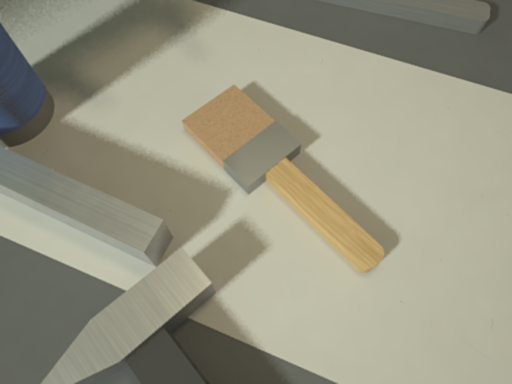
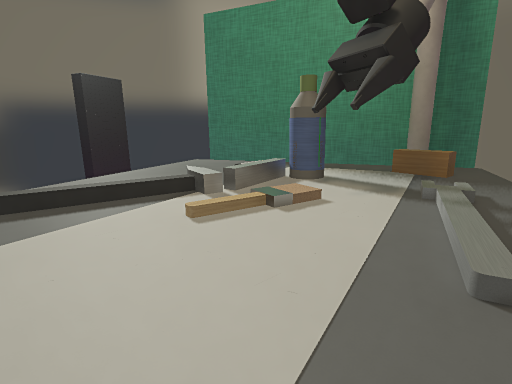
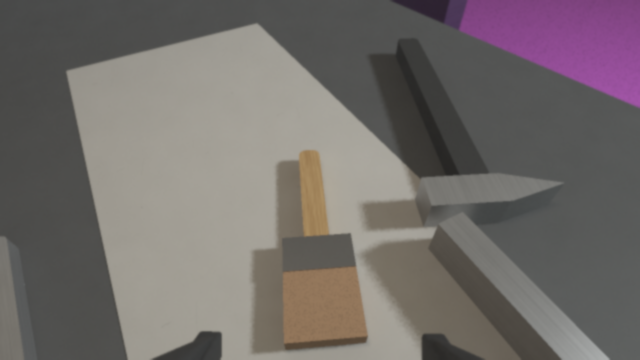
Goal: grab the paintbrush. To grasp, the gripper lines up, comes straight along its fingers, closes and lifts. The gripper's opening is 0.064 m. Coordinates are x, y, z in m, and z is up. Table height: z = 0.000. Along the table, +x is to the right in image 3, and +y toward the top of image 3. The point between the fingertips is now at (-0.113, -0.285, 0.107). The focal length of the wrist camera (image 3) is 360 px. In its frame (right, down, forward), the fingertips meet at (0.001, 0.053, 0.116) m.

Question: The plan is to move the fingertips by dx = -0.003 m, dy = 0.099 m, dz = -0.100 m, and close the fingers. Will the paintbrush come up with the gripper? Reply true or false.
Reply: true
